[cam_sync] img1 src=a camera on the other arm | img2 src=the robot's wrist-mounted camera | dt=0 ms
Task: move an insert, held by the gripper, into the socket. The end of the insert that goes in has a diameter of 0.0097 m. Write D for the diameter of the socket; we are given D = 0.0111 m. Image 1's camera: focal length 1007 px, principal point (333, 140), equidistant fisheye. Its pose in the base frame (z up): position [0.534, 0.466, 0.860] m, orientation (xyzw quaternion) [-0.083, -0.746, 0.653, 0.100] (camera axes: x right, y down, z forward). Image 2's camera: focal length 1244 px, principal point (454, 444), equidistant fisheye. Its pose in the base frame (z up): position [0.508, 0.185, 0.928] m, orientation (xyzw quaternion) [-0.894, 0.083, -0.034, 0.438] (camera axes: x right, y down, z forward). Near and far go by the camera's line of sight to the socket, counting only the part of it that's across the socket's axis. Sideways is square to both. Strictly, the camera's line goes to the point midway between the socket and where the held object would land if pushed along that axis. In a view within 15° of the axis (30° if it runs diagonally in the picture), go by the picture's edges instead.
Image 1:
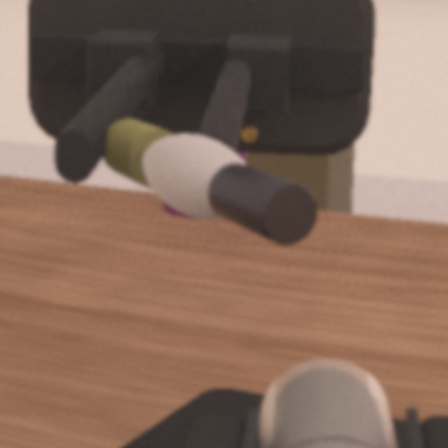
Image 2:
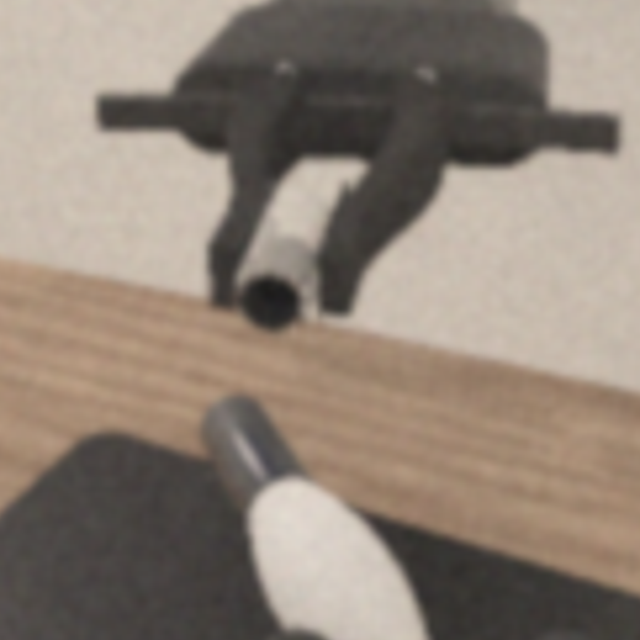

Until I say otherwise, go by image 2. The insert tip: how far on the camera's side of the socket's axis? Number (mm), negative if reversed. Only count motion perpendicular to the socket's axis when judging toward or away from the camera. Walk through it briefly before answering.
Image 2: tip at (232, 423), socket at (270, 304)
Image 1: tip at (291, 215), socket at (324, 415)
Let g be the gap along the axis, d the offset away from image 2's camera, and s the offset to the right in image 2
s ≈ 0.4 mm
In image 2 it looks 16.8 mm out along the axis: 0.49 g + 0.87 d = 16.8
In image 1 it looks 30.2 mm out along the axis: 0.45 g - 0.86 d - 0.24 s = 30.2
Solving: g = 50.2 mm, d = -9.0 mm
=> +9.0
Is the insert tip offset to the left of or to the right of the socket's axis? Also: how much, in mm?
0.4 mm right
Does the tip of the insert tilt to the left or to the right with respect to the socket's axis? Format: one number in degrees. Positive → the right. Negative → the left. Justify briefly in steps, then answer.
Tip at (232, 423)
30 mm back along its center line: (316, 559)
If it were straight, that would be at (185, 567)
The difference has a component of 122.2 px to the right
At about 8.65 px/mm, that's 122.2 / 8.65 = 14.1 mm
Its tail end leans asin(14.1 / 30) = 28° that way, so its tip points to the left
=> -28
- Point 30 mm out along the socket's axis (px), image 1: (317, 315)
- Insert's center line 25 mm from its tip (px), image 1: (220, 185)
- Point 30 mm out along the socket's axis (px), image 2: (238, 397)
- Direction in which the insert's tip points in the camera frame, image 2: [-0.46, -0.54, 0.71]
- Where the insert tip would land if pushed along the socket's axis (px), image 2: (288, 260)
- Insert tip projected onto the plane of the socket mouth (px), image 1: (291, 342)
